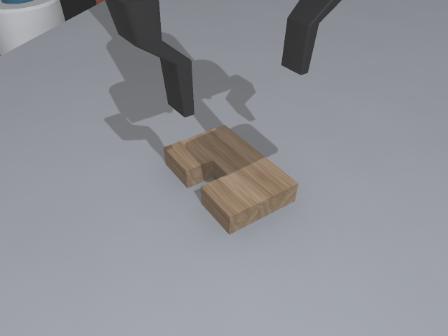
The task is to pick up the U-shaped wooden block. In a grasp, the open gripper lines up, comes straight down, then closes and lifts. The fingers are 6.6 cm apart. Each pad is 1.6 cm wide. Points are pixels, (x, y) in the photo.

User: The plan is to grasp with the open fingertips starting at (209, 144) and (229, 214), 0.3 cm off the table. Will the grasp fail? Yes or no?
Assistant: Yes
